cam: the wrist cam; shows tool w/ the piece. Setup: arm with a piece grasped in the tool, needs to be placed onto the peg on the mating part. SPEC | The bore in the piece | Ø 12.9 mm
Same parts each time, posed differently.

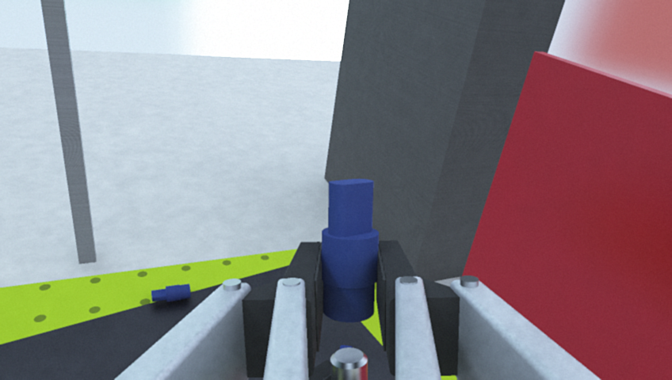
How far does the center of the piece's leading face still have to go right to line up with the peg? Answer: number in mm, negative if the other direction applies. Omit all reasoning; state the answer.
-0.2

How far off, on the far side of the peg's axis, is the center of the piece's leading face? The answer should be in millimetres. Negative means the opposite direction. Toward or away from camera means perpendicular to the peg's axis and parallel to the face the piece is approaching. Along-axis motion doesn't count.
5.5

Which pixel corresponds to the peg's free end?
(348, 355)

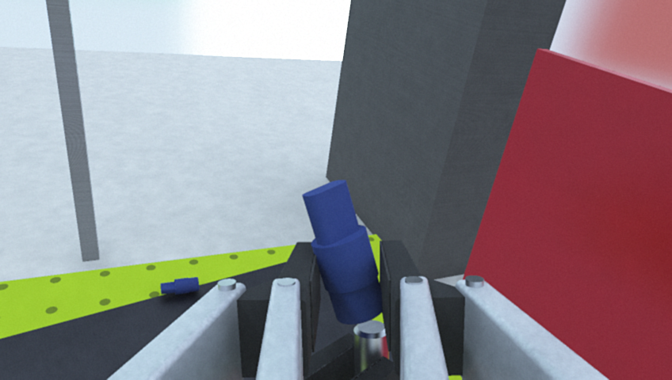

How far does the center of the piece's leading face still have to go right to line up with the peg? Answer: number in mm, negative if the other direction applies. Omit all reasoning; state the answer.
3.4

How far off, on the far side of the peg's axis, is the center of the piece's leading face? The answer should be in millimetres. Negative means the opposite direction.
-3.5

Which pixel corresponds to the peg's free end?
(371, 326)

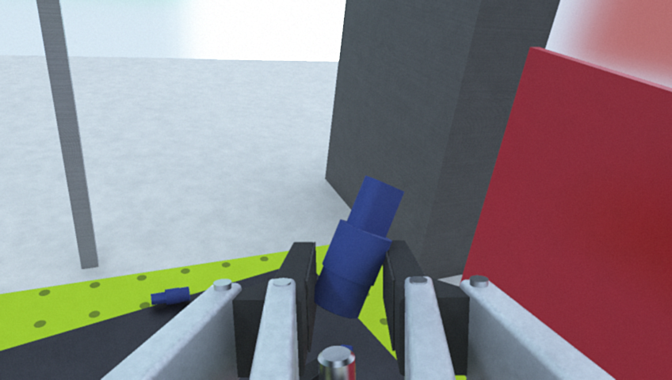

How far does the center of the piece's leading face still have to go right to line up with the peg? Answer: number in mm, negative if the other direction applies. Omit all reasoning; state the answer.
-0.2

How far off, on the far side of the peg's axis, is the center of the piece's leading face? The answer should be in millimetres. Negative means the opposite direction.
4.5

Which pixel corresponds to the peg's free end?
(336, 353)

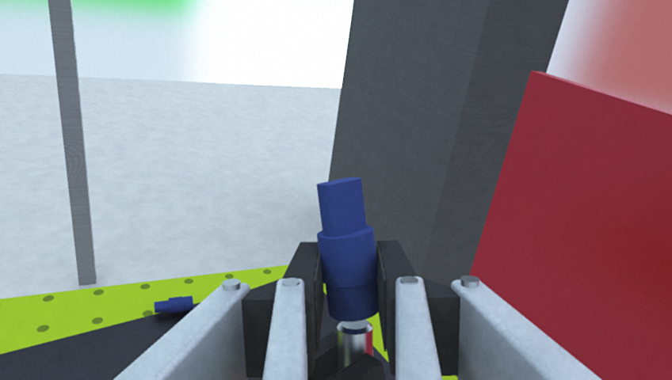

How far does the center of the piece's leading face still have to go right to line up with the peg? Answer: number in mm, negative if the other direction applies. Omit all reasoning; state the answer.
0.1

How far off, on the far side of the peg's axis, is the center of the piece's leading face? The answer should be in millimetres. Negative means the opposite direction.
-3.2

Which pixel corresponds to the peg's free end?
(354, 323)
